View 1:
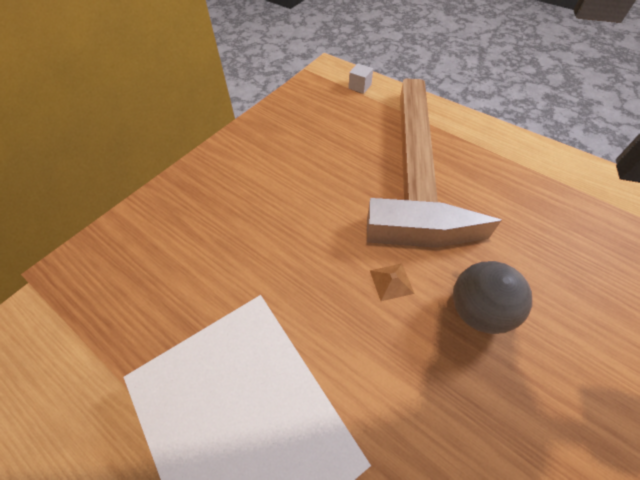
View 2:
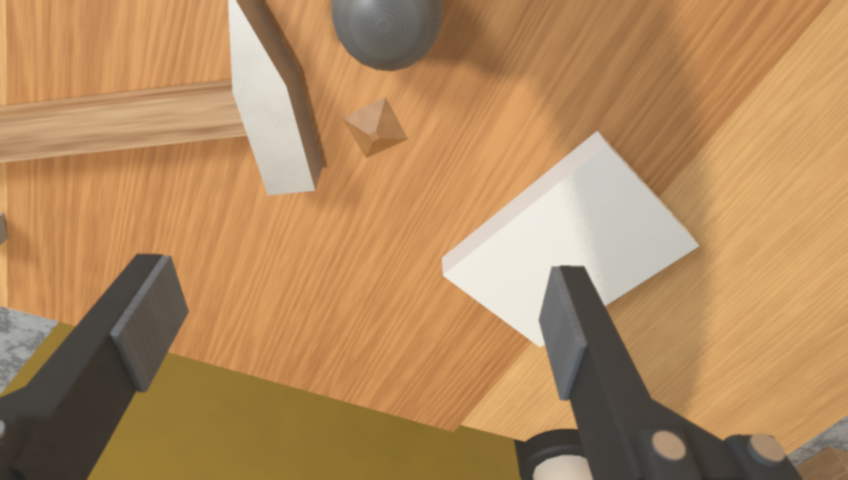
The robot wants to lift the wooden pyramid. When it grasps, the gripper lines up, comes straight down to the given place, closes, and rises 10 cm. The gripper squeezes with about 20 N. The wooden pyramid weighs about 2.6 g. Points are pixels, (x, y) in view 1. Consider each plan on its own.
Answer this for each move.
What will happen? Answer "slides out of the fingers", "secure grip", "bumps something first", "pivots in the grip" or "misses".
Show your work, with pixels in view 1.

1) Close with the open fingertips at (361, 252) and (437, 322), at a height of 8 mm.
Way in: clear.
The fingers overlap it by 4 mm from their tips.
They meet a corner or a slope.
That's too steep for friction to hold.
Answer: slides out of the fingers

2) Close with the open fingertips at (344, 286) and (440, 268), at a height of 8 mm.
Way in: clear.
The fingers overlap it by 4 mm from their tips.
They meet a corner or a slope.
That's too steep for friction to hold.
Answer: slides out of the fingers
